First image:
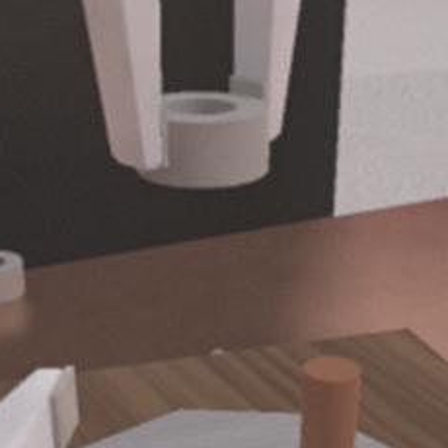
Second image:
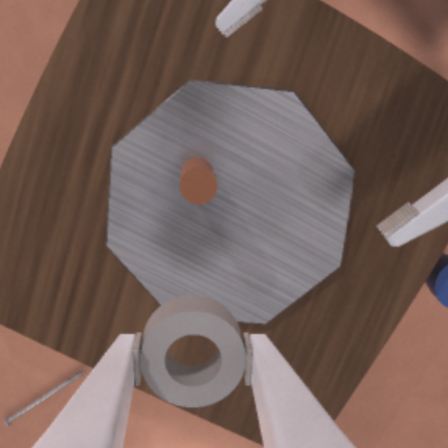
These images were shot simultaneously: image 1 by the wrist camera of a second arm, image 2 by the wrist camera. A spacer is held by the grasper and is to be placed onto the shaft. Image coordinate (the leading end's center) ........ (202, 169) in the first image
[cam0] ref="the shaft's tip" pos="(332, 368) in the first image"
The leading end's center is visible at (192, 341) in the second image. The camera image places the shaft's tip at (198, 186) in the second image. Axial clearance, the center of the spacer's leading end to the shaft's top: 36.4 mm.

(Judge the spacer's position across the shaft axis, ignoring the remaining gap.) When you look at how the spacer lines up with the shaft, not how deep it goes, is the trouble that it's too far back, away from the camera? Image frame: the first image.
Yes

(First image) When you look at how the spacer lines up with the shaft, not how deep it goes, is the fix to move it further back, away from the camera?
No
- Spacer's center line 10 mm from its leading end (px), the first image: (201, 126)
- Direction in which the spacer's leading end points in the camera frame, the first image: [-0.02, 0.88, 0.47]
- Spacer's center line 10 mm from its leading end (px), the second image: (192, 354)
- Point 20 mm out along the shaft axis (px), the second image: (199, 194)
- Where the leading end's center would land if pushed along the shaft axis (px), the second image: (191, 304)
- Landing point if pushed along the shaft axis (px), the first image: (203, 311)

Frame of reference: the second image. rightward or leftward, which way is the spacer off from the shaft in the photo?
leftward

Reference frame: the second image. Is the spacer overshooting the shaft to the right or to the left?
left
